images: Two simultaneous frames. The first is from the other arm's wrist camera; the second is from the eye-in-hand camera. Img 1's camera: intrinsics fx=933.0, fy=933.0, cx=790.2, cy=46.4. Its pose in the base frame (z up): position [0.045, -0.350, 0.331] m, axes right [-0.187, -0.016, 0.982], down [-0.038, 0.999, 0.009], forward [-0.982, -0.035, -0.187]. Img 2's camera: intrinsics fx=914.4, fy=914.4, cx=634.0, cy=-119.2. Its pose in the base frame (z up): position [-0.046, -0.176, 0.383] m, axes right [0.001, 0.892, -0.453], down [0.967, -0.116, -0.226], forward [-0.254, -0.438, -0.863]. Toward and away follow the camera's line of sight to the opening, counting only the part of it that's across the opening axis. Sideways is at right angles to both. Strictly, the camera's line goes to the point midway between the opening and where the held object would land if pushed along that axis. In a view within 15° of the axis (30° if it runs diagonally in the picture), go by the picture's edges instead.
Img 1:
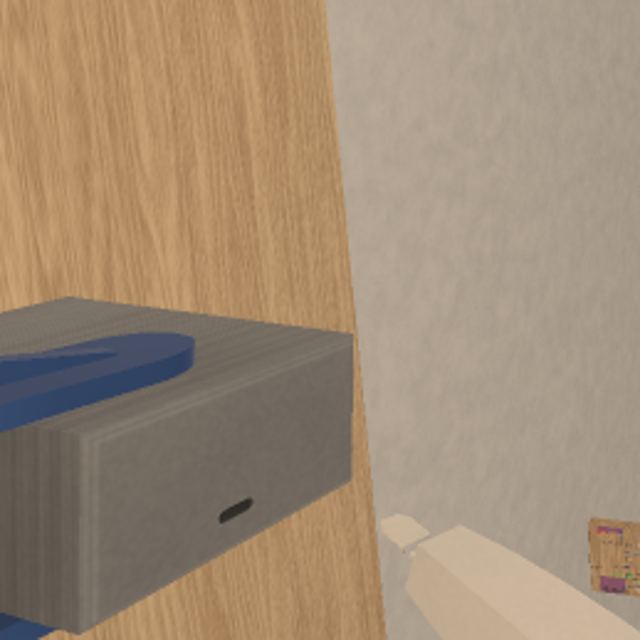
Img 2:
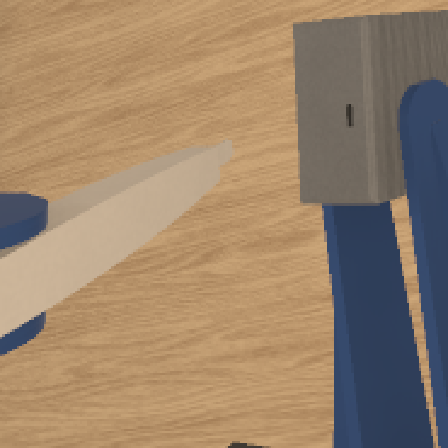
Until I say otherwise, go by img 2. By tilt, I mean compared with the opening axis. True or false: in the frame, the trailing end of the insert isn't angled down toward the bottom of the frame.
False
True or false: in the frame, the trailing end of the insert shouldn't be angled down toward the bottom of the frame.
True
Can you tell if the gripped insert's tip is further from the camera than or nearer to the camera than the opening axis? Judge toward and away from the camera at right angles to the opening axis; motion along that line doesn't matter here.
Further
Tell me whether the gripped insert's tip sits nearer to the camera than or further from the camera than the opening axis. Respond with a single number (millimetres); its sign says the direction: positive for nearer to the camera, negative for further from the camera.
-3.9
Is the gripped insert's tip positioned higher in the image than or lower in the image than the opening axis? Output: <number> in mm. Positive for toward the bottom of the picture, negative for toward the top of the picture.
+1.4
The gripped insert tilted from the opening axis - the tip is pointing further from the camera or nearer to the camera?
Further
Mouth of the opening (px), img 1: (236, 510)
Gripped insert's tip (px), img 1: (389, 518)
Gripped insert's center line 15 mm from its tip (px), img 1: (489, 602)
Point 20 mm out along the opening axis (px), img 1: (380, 542)
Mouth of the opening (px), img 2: (349, 115)
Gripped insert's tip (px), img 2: (231, 147)
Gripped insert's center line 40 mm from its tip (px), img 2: (34, 262)
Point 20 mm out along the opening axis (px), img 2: (261, 133)
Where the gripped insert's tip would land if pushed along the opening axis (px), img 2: (335, 126)
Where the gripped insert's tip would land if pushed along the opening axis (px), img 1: (221, 484)
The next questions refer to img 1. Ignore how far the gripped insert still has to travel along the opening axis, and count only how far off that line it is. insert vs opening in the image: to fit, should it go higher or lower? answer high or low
low
